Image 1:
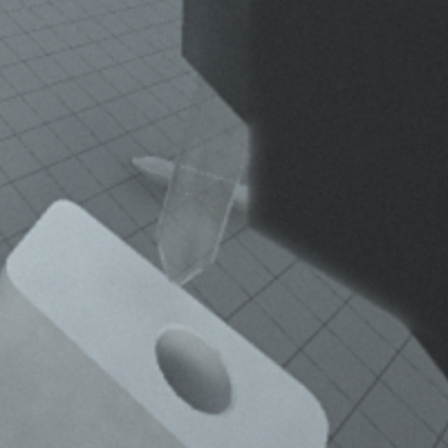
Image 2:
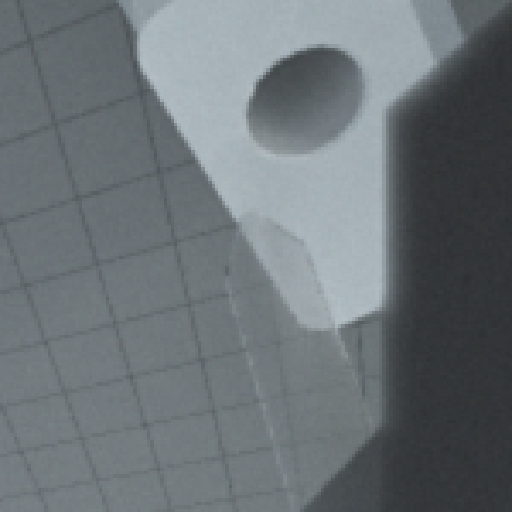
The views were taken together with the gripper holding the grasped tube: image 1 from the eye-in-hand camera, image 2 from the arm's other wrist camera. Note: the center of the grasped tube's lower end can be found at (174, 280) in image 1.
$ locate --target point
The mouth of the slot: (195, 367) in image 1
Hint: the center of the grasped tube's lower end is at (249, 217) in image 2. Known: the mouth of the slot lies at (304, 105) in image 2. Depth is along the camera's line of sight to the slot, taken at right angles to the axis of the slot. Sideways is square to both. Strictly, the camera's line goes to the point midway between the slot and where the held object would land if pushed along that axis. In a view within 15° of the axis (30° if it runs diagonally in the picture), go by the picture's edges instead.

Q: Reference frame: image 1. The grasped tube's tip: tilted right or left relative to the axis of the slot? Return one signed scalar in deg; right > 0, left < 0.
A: 14
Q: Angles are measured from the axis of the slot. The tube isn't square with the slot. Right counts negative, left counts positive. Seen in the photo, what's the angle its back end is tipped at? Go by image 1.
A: 14°
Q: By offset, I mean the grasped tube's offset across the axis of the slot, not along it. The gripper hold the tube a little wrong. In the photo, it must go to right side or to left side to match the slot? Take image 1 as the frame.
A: Right side
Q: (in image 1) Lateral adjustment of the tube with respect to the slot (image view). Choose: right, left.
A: Right
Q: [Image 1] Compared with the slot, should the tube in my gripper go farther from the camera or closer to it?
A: It should go closer to the camera.
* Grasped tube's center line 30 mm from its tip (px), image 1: (215, 140)
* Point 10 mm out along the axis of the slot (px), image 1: (227, 334)
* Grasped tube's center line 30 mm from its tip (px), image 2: (315, 416)
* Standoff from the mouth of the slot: 0.0022 m
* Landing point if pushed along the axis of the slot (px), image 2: (248, 208)
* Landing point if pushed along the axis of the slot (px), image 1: (168, 287)
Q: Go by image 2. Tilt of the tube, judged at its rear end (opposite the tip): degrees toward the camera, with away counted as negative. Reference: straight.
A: -14°
